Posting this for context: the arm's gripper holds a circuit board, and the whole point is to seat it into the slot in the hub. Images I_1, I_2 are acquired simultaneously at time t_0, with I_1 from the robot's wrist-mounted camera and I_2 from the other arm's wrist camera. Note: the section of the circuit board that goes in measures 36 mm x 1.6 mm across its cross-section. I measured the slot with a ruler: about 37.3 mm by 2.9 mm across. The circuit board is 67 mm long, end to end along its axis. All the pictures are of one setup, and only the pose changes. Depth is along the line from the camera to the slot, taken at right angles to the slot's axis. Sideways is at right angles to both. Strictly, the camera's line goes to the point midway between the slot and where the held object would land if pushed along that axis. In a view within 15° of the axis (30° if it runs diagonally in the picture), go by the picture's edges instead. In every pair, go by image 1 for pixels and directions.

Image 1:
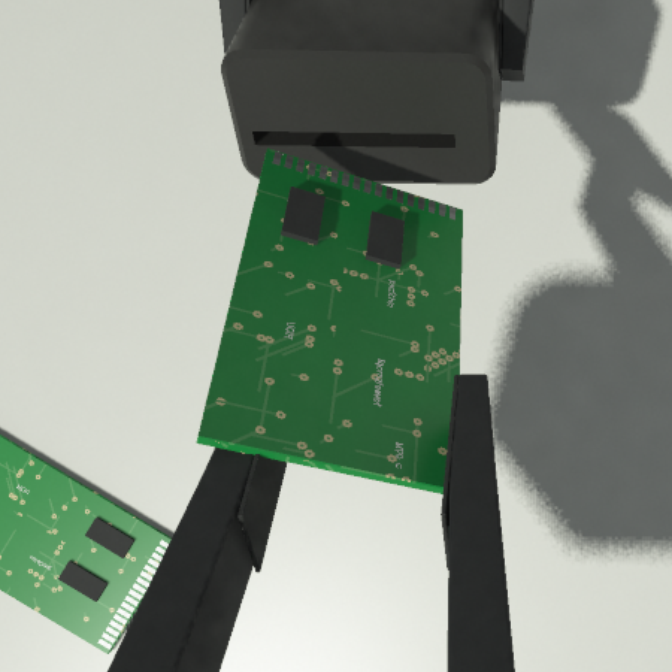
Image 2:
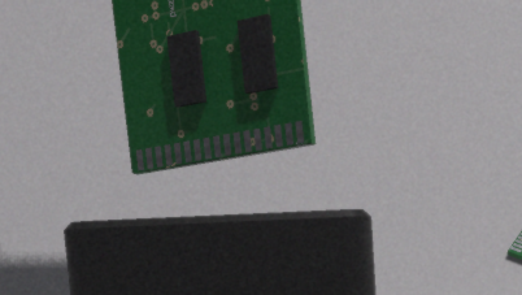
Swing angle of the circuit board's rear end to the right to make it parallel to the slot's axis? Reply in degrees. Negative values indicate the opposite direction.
-4
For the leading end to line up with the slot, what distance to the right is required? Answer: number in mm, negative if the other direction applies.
-4.0
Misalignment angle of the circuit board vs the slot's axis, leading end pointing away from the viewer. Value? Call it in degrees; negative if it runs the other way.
-3
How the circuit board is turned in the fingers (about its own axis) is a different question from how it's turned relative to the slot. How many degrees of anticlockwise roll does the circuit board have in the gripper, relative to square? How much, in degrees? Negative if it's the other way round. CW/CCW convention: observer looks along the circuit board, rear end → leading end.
-23
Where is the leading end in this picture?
(367, 182)
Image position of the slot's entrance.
(355, 139)
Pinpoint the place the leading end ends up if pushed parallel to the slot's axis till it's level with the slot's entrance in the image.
(374, 153)

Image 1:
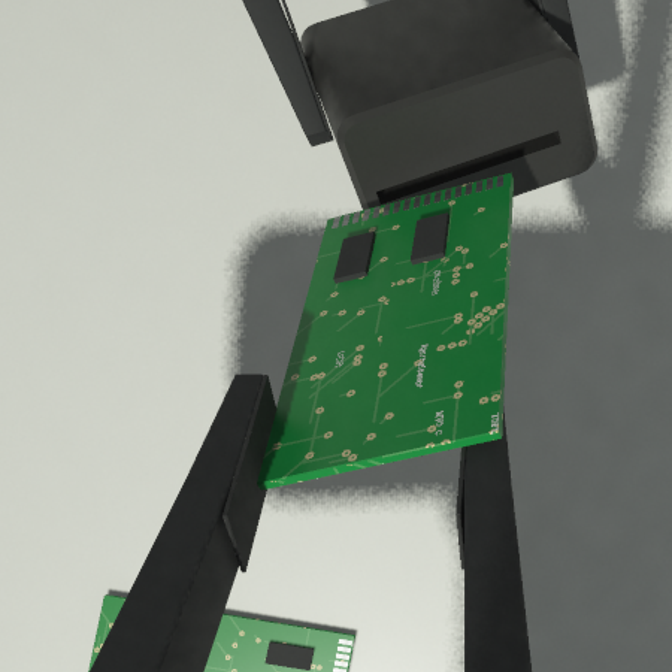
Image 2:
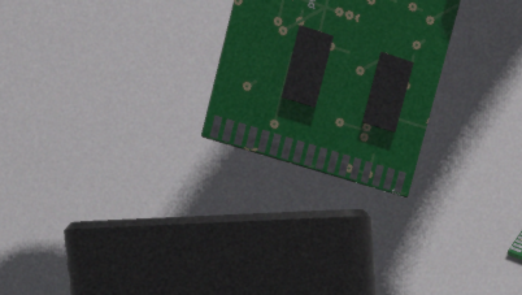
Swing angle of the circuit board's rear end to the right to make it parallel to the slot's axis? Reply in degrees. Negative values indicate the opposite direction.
18
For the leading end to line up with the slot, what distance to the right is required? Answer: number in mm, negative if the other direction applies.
11.3
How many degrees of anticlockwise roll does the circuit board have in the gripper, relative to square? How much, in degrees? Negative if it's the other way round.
17
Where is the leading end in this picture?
(420, 199)
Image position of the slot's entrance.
(470, 167)
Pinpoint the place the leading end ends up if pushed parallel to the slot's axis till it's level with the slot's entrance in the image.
(410, 179)

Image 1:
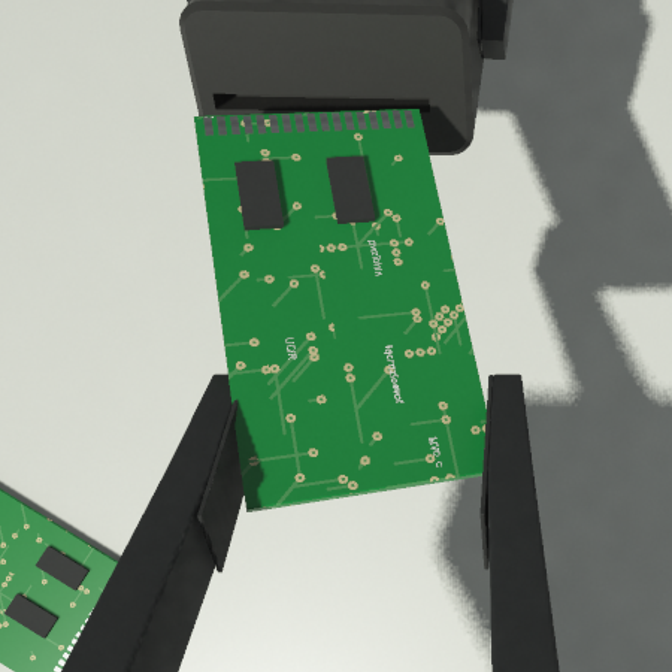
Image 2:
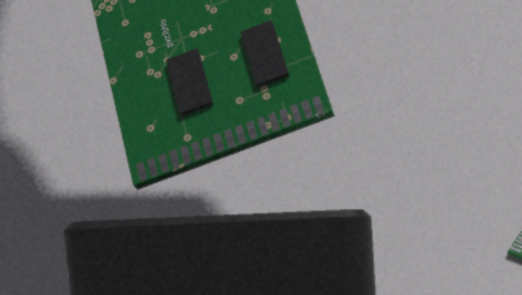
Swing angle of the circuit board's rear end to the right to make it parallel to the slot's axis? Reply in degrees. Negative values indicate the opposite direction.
-26
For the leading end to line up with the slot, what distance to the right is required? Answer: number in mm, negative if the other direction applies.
1.1
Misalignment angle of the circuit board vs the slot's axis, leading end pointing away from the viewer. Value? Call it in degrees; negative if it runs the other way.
-21
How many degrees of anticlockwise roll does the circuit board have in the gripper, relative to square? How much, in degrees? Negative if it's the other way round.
-12
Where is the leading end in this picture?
(310, 114)
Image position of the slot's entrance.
(322, 103)
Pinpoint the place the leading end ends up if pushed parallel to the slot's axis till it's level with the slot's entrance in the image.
(321, 88)
